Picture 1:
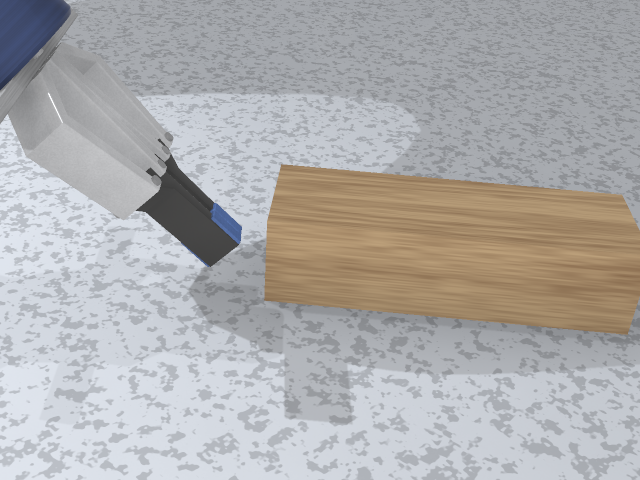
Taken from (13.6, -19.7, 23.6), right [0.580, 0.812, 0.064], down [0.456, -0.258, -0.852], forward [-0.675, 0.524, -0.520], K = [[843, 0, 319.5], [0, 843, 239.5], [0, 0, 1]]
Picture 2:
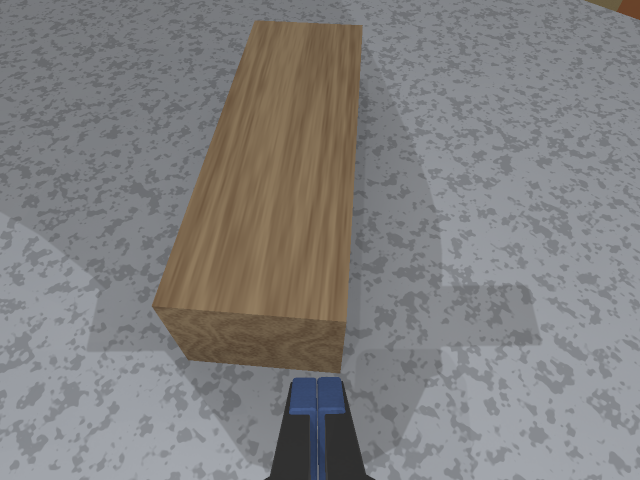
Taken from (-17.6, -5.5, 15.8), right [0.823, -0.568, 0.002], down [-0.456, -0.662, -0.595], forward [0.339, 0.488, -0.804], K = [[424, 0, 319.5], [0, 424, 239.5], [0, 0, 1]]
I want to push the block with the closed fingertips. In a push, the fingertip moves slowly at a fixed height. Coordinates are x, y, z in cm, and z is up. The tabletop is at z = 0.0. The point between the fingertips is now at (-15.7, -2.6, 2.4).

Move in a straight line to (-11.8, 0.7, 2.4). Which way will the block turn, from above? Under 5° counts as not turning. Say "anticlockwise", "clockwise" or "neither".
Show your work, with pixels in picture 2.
The push goes from (317, 409) to (354, 272).
In picture 2, it goes mostly up.
The center of mass is at (289, 165).
The push's line passes right of the center of mass.
Pushing up, right of the center of mass, turns it counterclockwise.
Answer: anticlockwise
